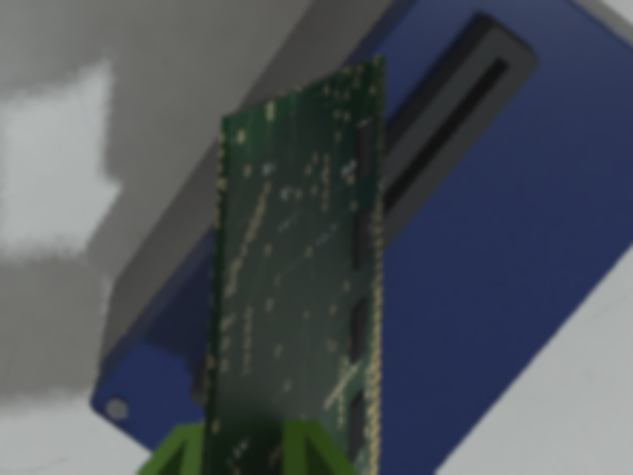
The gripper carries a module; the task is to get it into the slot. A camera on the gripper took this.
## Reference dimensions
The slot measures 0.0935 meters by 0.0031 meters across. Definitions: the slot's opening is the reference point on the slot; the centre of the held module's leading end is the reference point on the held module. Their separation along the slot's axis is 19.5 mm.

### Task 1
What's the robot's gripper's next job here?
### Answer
Tilt the module's tail end 22° right and 19° away from the camera, pivoting on its leading end. Twist it 39° clockwise, as seen from its tail end. Move the module 1.5 mm left and 3.0 mm toward the camera. Then push it straight in.

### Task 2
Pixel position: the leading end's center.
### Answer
[376, 322]

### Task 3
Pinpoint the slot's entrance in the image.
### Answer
[360, 234]

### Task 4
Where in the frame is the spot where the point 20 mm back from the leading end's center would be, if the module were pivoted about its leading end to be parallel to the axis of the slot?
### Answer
[386, 423]

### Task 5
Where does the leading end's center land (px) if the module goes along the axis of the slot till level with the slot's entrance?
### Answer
[369, 247]
